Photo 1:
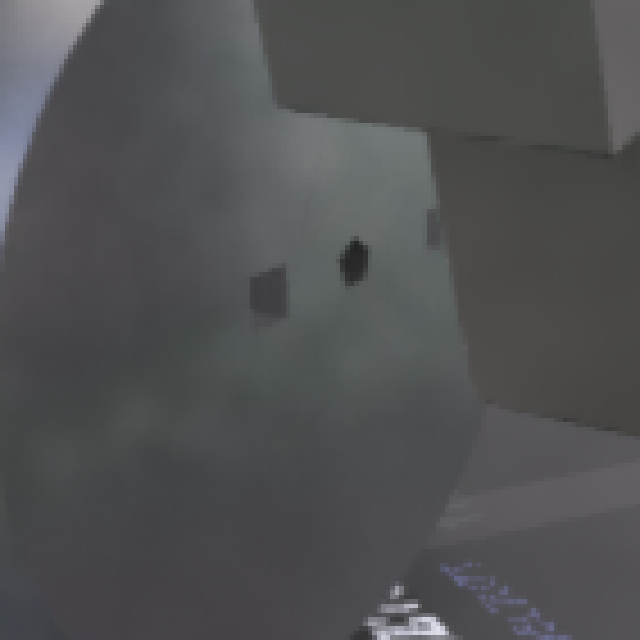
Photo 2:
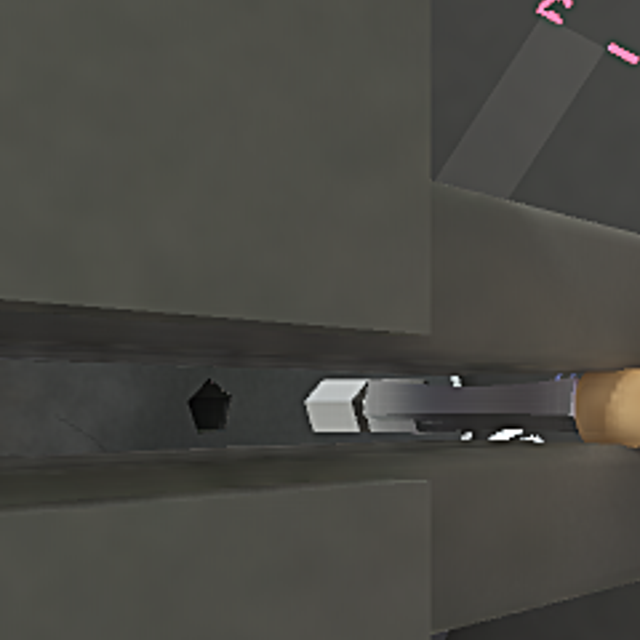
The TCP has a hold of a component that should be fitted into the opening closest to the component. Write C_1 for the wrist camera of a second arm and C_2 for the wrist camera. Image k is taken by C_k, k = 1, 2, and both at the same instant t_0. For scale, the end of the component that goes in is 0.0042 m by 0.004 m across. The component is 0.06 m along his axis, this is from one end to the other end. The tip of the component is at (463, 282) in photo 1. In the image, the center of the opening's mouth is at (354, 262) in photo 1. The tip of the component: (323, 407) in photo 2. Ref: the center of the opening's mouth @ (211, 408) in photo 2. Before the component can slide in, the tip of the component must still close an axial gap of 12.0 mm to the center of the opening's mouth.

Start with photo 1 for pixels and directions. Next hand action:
It's lined up and straight, so slide it straight in.

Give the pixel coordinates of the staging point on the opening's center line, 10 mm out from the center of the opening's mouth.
(444, 279)

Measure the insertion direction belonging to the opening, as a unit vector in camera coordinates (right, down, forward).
[-0.85, -0.16, 0.50]

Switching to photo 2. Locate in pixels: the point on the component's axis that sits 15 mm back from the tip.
(478, 408)

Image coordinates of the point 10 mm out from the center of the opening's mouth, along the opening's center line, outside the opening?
(303, 408)

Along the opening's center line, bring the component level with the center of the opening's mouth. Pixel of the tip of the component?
(211, 407)

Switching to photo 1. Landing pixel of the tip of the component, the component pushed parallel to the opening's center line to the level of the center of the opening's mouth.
(355, 262)
